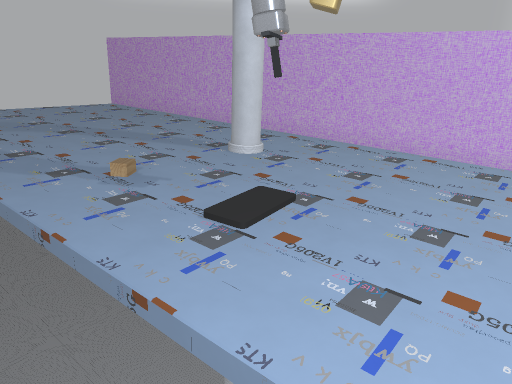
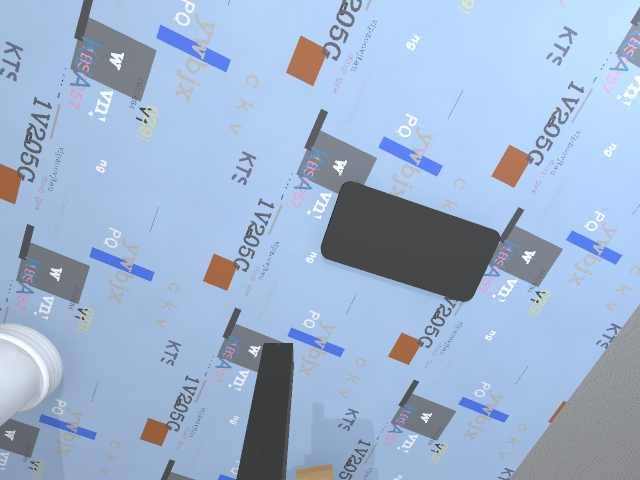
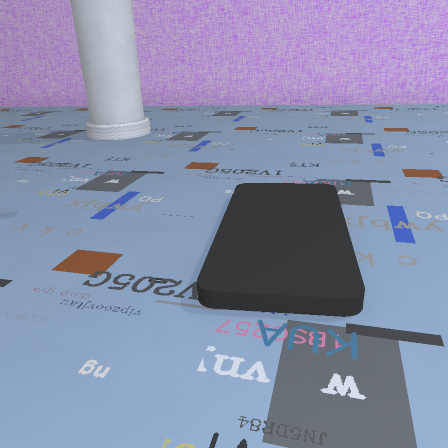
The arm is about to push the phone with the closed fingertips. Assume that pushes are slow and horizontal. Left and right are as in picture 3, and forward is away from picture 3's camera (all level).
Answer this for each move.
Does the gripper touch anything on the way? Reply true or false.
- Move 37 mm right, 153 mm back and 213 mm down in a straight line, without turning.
true
